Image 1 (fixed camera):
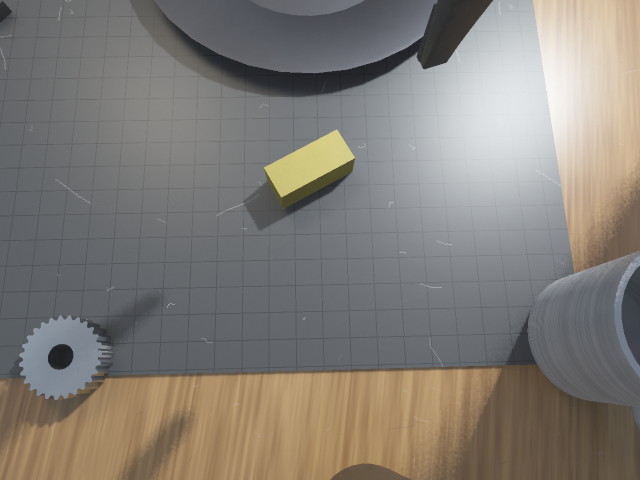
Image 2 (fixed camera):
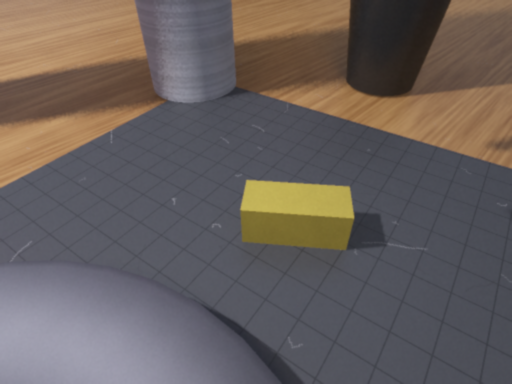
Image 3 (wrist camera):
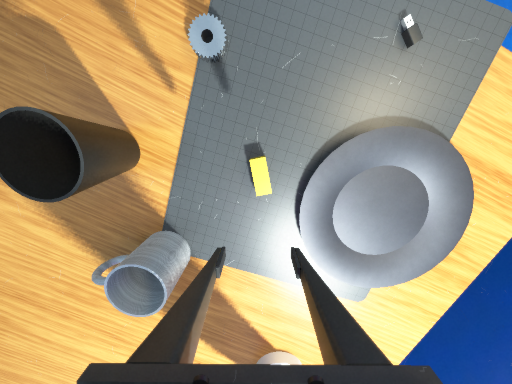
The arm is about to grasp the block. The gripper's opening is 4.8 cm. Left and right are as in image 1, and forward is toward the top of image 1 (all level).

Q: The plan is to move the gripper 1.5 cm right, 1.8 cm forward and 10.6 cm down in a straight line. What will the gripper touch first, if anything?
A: Nothing
